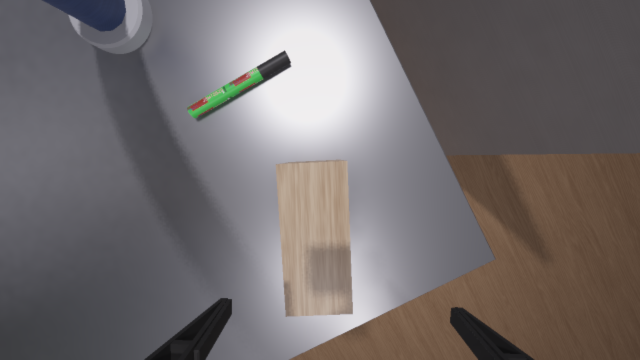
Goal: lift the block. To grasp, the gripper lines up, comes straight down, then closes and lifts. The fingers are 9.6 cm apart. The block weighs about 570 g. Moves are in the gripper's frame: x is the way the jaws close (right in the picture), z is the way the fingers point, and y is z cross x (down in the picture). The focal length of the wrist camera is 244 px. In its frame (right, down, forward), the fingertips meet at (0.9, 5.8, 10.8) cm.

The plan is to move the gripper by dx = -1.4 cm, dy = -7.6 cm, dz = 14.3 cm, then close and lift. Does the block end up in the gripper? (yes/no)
no

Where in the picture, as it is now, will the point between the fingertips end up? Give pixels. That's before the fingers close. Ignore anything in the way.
(319, 147)

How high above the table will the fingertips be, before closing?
7.5 cm
